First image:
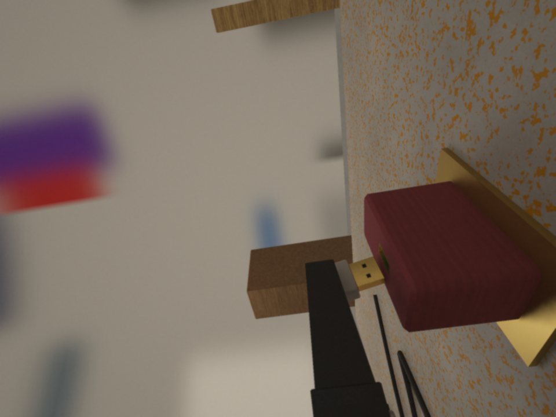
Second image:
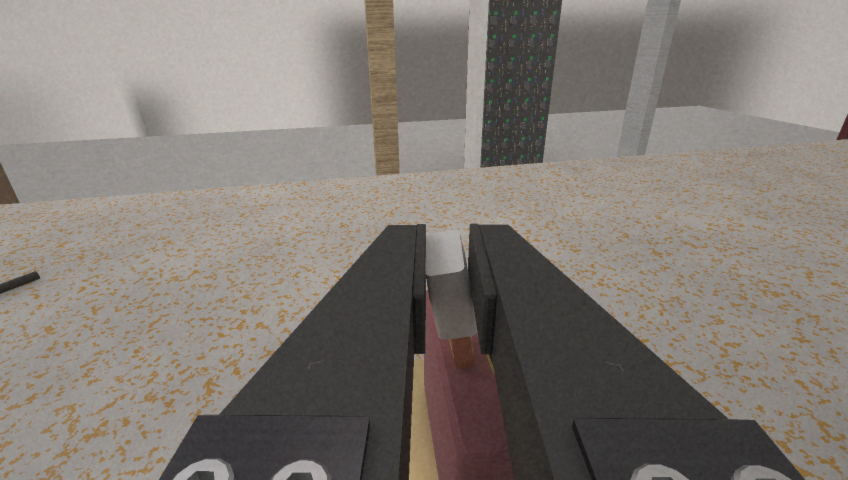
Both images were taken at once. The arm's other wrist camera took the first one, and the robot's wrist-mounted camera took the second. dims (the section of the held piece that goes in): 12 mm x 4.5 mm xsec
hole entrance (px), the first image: (384, 258)
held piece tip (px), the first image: (379, 269)
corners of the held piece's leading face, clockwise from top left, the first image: (373, 255), (384, 278), (385, 283), (374, 261)
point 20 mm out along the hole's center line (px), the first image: (336, 265)
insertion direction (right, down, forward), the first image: [0.99, -0.15, -0.07]
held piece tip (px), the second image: (463, 348)
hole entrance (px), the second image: (498, 353)
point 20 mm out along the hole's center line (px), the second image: (504, 284)
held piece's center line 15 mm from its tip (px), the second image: (454, 302)
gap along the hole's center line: 1 mm
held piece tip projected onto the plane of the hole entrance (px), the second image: (463, 352)
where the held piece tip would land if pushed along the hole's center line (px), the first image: (382, 268)

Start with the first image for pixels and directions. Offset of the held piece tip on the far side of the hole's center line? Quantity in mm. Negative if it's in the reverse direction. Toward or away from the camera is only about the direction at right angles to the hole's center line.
7

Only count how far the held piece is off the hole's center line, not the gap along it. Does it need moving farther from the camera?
No.

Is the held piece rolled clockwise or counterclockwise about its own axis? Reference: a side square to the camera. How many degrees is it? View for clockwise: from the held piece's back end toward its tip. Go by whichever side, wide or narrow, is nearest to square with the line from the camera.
30° counterclockwise

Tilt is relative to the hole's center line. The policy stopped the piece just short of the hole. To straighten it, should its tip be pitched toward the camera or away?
Its tip should be pitched away from the camera.

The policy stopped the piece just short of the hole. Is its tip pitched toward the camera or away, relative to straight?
Its tip is pitched toward the camera.

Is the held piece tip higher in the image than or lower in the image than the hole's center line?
lower

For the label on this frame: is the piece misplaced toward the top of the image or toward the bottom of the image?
Bottom

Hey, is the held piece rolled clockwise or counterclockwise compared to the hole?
clockwise

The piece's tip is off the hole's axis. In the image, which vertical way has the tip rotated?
Up

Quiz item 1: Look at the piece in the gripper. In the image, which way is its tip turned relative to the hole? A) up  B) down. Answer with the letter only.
A
